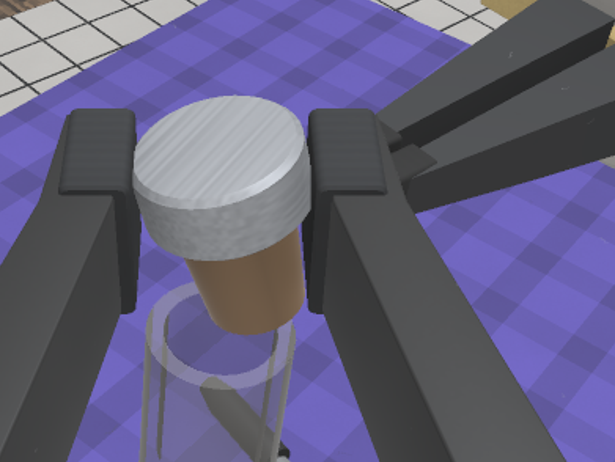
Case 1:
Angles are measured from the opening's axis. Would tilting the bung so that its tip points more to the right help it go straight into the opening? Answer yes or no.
no
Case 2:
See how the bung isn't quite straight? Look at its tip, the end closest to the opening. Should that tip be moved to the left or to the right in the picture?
Left
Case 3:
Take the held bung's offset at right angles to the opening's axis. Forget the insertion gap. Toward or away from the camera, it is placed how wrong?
Too much toward the camera
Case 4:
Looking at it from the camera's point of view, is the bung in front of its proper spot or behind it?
front
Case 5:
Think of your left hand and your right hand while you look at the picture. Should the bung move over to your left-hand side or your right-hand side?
It should move over to the left-hand side.
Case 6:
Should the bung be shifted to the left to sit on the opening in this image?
Yes
